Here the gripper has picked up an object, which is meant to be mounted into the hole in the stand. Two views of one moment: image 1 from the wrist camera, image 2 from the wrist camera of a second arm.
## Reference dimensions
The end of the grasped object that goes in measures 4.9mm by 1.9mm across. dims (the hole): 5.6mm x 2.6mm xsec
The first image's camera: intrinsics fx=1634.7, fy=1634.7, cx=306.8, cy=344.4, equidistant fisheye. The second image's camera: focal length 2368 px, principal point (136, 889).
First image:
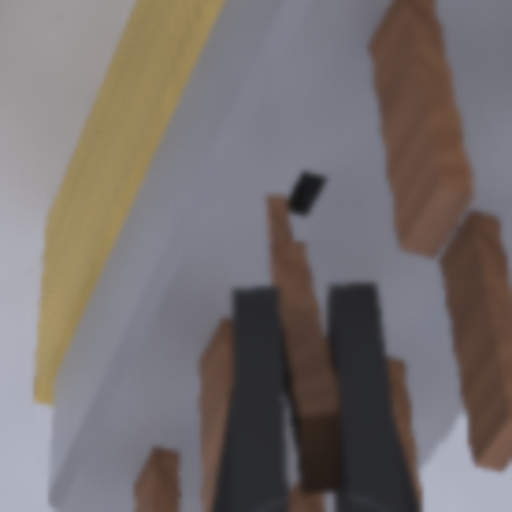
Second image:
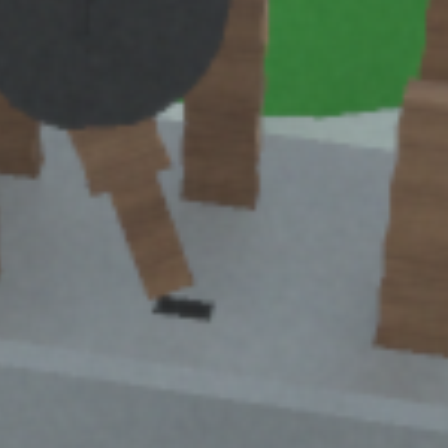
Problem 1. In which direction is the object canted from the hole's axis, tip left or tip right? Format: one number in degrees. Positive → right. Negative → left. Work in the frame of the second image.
17
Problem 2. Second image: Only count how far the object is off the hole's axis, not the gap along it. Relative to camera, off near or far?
Near
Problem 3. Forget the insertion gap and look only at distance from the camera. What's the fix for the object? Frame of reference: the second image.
Move it away from the camera.
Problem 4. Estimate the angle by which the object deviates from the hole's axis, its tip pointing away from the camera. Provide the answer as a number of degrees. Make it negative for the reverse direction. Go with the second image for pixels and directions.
1
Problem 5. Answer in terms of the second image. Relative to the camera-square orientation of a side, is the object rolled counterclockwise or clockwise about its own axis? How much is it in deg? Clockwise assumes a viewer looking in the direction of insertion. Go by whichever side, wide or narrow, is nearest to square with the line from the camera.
Unclear from this view: probably between 11° clockwise and 23° counterclockwise. I'd look again from closer, or from another side.
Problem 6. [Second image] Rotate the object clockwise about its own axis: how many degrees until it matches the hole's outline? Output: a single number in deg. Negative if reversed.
23
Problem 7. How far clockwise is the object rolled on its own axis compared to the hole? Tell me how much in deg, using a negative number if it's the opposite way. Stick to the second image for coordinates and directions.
-23
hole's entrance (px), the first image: (304, 194)
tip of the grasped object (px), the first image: (276, 215)
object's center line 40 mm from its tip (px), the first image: (317, 430)
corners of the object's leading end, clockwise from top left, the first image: (265, 194), (284, 192), (286, 236), (267, 237)
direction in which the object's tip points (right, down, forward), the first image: [-0.10, -0.50, 0.86]
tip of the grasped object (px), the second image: (170, 287)
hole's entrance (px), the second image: (183, 308)
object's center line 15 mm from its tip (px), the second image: (127, 167)
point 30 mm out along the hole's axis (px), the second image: (191, 50)
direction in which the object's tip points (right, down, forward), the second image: [0.29, 0.57, 0.77]
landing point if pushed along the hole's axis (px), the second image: (168, 330)
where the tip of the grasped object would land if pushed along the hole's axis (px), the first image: (273, 179)
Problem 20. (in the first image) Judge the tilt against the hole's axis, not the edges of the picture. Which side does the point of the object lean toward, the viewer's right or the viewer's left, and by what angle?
The viewer's left, 3°
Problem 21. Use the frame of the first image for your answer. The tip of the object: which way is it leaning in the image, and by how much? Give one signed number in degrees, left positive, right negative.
3°
